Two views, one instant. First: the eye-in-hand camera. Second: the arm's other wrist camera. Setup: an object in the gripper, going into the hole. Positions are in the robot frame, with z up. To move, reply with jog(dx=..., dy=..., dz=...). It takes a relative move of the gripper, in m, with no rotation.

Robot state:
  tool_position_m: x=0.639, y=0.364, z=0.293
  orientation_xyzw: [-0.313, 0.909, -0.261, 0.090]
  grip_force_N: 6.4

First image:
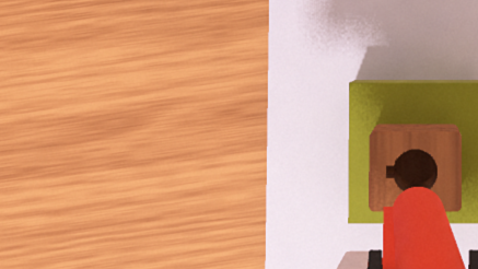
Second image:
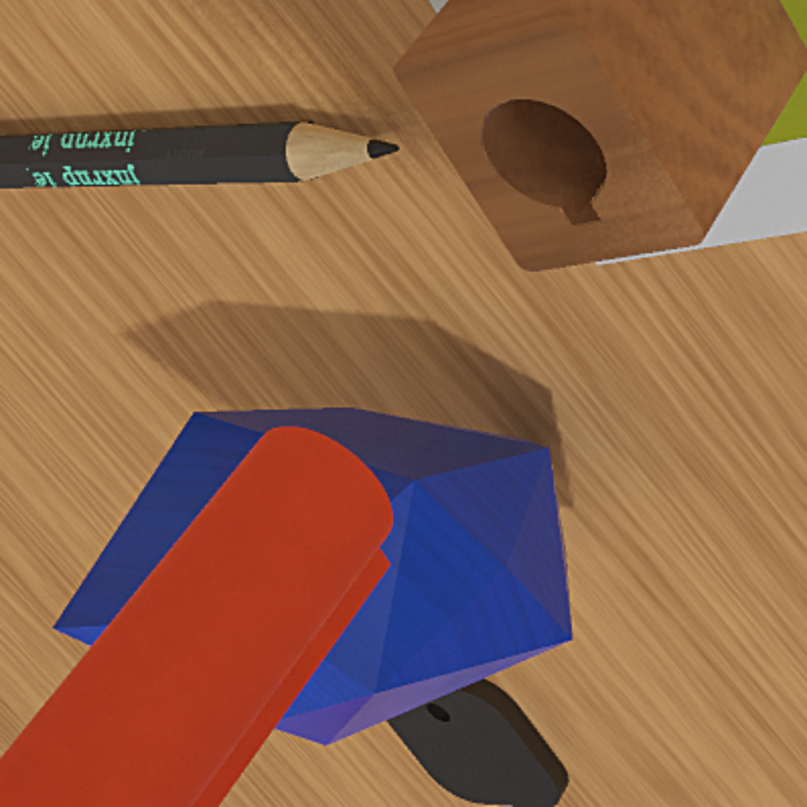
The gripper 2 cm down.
jog(dx=0.000, dy=0.000, dz=-0.020)
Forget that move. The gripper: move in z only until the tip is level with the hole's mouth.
jog(dx=0.000, dy=0.000, dz=-0.035)
